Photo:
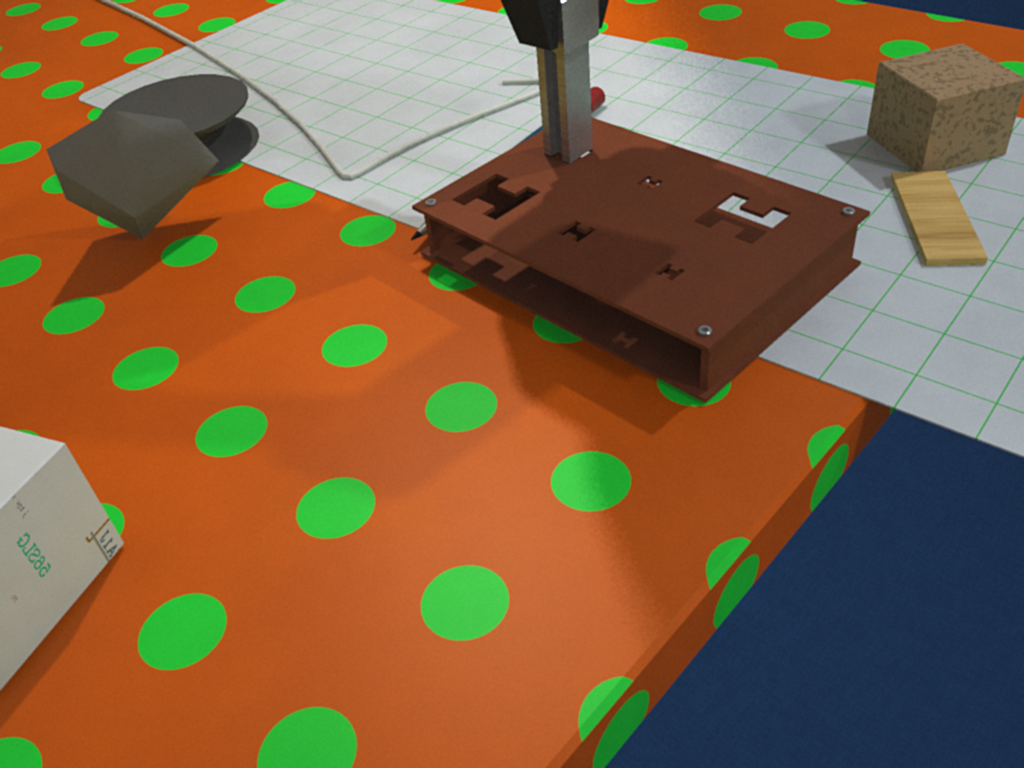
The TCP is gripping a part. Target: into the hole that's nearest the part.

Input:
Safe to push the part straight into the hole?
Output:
Not yet. Swing the part's top 2° farther from the camera, pivoting on its lower end. Then push it straight in.
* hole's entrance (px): (568, 152)
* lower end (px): (568, 150)
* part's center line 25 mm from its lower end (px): (565, 95)
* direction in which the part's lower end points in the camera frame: [0.09, 0.72, 0.69]
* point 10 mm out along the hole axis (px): (567, 130)
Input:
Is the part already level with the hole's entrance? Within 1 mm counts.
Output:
yes
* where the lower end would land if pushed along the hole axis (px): (568, 152)
